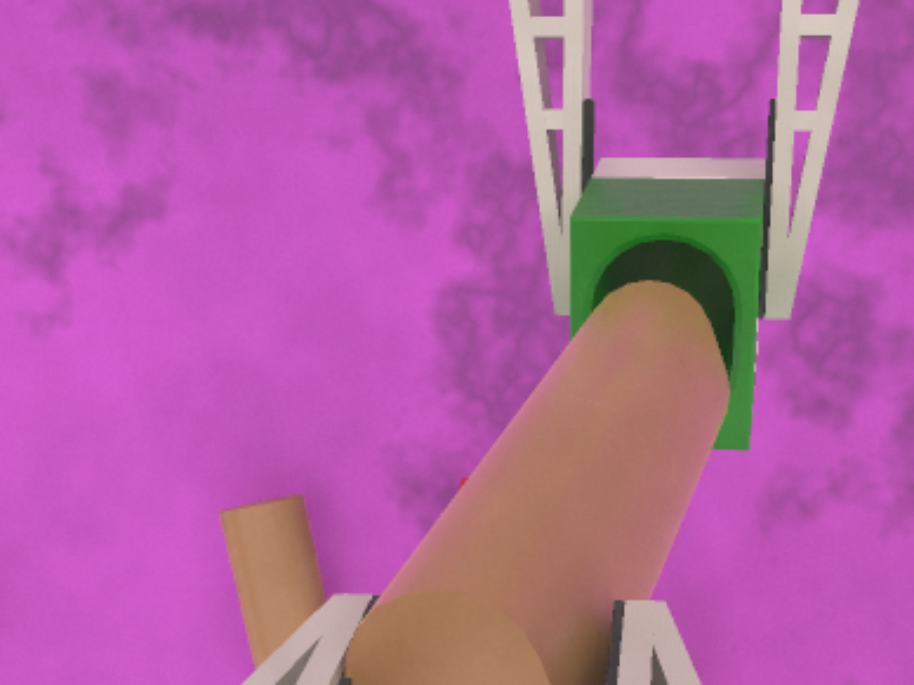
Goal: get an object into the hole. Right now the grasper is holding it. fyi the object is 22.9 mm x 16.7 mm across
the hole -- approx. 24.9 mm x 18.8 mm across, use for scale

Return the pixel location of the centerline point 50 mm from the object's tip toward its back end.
[581, 503]
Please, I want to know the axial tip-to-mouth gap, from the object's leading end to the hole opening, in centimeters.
0.70 cm
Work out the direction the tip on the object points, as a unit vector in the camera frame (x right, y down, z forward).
[0.25, -0.46, 0.86]
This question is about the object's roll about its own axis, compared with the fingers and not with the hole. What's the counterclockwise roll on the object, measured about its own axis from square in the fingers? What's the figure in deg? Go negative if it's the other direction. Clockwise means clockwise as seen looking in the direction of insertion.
20.5
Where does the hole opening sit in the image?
[661, 337]
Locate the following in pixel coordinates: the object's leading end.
[657, 368]
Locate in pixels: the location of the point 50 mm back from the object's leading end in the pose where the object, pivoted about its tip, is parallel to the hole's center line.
[623, 506]
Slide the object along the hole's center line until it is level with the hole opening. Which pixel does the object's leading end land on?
[661, 353]
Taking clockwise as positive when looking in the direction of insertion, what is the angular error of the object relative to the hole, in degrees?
-20.5°
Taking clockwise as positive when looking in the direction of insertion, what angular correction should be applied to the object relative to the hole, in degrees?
20.5°
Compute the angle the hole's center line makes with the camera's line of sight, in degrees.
15.8°
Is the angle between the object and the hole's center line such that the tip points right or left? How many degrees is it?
Right, 4.9°
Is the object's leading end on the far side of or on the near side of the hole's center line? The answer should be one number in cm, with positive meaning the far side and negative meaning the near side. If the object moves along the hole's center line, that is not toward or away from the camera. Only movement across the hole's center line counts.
0.21
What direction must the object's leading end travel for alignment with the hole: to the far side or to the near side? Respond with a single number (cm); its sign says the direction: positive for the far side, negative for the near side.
-0.21
